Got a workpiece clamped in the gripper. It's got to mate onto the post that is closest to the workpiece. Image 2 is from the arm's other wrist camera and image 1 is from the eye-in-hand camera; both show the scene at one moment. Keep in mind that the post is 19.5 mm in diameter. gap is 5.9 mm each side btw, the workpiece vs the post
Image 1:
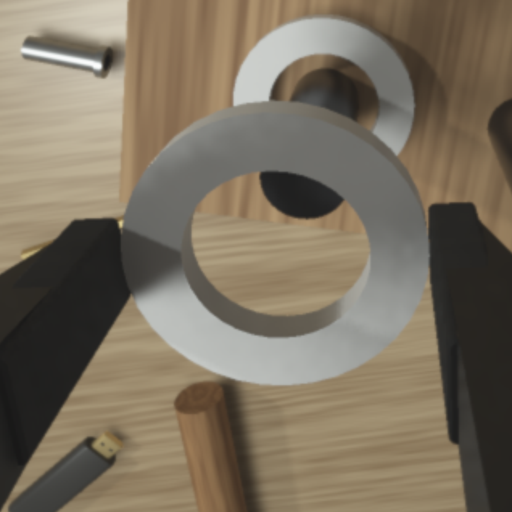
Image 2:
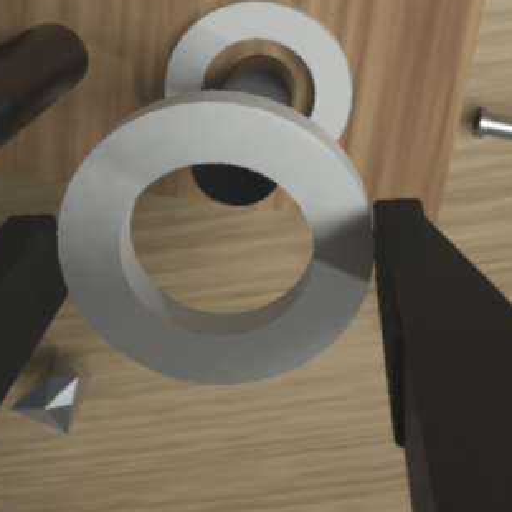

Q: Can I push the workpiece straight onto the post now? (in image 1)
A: Yes. It's lined up and straight, so guide it straight on.
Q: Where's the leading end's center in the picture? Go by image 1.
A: (281, 238)
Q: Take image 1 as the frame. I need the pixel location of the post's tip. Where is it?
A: (305, 178)
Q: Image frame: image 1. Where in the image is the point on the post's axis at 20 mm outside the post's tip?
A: (293, 220)
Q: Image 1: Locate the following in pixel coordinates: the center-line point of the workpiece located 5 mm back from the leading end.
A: (277, 253)
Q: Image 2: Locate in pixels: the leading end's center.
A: (222, 233)
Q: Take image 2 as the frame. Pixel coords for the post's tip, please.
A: (236, 163)
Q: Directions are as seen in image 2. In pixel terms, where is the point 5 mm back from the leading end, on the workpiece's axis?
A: (218, 247)
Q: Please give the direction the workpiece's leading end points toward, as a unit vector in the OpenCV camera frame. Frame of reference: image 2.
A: [-0.02, -0.29, 0.96]
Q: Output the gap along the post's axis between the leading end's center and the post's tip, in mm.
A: 28.8 mm
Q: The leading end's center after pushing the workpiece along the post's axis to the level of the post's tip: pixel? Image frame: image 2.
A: (242, 168)
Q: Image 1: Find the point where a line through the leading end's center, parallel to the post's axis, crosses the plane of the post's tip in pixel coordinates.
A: (300, 174)
